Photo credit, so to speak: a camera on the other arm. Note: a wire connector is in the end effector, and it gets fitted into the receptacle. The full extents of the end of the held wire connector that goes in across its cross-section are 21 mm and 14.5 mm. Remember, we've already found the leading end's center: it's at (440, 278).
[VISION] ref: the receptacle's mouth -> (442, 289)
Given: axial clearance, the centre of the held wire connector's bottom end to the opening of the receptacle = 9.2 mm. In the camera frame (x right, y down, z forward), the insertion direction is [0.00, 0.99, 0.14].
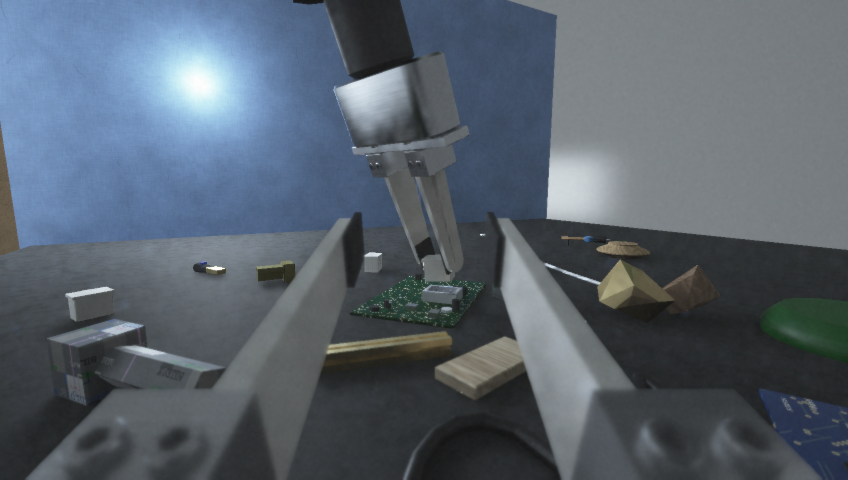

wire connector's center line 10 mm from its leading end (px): (438, 266)
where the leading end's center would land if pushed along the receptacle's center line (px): (440, 290)
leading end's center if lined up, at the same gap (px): (442, 277)
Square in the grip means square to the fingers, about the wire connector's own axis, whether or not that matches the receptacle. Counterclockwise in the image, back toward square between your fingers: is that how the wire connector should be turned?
No
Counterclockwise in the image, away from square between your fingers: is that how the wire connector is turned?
Yes
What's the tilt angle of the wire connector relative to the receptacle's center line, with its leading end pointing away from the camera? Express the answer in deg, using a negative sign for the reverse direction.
4.0
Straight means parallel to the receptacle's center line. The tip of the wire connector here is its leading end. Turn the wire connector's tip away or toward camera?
toward
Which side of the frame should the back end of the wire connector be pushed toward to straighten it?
Right
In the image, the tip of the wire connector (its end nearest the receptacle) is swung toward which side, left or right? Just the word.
right
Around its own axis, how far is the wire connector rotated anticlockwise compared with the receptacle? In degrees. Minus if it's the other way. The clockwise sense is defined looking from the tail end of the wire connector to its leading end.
1.8
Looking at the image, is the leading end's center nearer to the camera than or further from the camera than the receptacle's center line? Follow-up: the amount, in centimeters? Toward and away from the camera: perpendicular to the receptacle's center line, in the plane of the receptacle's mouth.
Hard to tell from this view: somewhere between 0.50 cm nearer and 0.70 cm further. A closer look or another angle would help.
